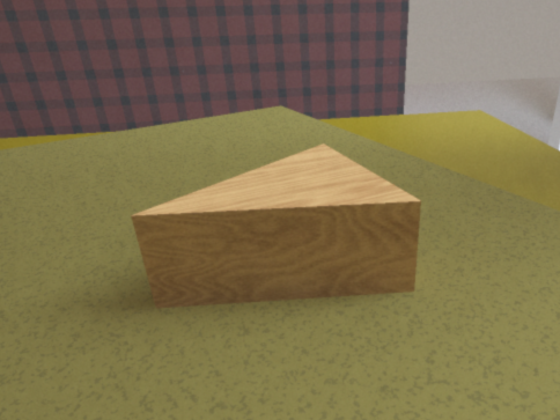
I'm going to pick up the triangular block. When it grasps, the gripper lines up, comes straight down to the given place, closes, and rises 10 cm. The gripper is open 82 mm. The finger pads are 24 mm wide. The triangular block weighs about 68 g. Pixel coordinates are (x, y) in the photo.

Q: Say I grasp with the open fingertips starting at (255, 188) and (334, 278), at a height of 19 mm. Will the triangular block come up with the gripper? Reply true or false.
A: true
